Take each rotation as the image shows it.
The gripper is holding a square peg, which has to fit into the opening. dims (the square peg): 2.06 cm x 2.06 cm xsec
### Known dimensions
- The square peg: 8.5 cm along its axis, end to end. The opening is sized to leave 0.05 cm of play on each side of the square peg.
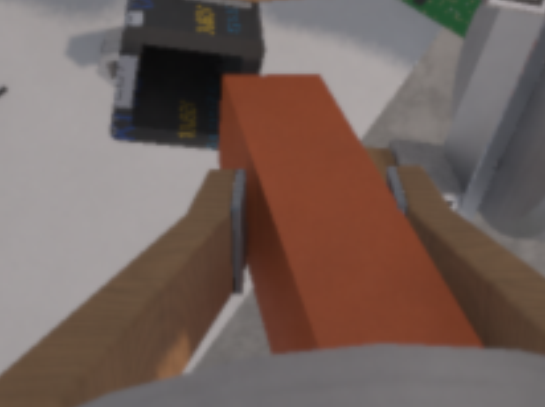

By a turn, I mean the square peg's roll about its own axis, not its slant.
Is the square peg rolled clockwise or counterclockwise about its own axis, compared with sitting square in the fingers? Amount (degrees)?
clockwise, 6 degrees
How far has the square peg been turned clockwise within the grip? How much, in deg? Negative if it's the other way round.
6
